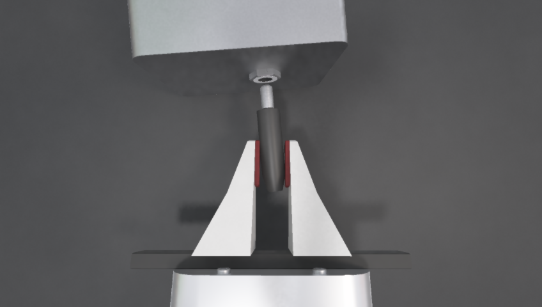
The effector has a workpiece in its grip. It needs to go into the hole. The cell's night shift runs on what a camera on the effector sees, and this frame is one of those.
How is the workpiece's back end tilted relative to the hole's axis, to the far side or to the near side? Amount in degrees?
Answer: 0°

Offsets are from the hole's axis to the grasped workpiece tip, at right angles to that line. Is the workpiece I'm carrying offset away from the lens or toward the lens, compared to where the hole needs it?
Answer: It's offset away from the lens.
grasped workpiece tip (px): (266, 85)
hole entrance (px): (265, 79)
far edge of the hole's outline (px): (265, 81)
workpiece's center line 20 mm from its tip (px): (269, 130)
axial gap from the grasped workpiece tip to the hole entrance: 1 mm
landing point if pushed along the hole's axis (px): (265, 83)
